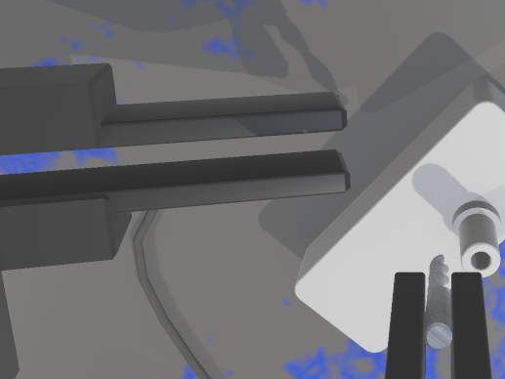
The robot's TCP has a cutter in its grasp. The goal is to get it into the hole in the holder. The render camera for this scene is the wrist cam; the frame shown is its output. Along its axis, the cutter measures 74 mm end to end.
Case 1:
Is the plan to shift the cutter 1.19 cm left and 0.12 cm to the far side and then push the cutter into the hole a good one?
Not yet. That move goes the wrong way. Swing the cutter's back end 18° to the far side, pivoting on its leading end. Move the cutter 1.19 cm right and 0.12 cm to the far side. Then guide it straight in.

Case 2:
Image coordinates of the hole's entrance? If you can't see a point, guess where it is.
(480, 261)

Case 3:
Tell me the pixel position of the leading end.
(439, 263)

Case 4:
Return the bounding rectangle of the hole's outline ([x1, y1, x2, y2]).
[470, 252, 490, 269]

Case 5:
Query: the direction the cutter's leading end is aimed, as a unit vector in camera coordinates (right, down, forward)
[0.00, -0.05, 1.00]

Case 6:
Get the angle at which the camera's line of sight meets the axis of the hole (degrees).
29

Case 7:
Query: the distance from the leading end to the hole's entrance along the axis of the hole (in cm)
0.21

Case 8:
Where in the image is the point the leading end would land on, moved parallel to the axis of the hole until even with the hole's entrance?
(439, 259)

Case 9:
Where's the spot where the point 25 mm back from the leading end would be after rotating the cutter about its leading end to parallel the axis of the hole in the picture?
(439, 311)
